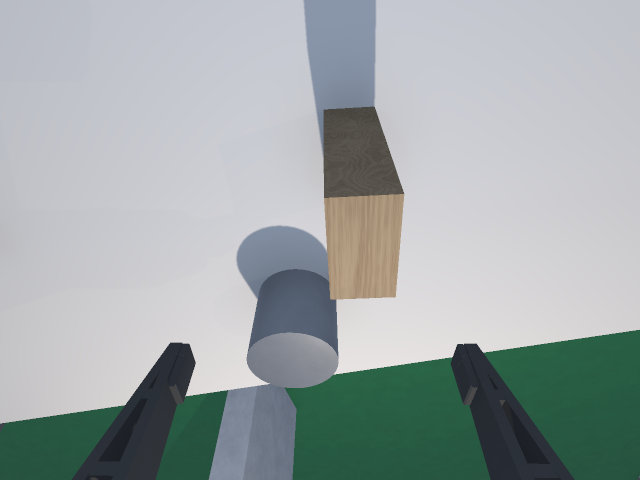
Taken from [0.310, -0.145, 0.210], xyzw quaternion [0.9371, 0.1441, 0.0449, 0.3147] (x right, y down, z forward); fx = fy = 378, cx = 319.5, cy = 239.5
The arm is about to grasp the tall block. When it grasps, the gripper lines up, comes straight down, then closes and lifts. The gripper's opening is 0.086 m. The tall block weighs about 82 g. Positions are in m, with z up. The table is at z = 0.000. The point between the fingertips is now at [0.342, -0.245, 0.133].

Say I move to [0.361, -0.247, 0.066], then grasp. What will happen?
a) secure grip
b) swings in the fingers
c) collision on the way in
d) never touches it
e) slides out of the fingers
a

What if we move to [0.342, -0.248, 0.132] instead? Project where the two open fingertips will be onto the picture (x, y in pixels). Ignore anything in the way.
[193, 355] and [447, 355]

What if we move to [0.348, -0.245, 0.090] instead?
[234, 271] and [437, 271]

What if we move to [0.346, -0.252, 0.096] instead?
[224, 290] and [428, 290]

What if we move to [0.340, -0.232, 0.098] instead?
[217, 253] and [441, 253]

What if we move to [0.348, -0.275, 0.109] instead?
[214, 349] and [415, 350]

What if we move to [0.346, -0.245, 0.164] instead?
[177, 454] and [500, 456]

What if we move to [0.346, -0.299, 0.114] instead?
[200, 387] and [389, 388]
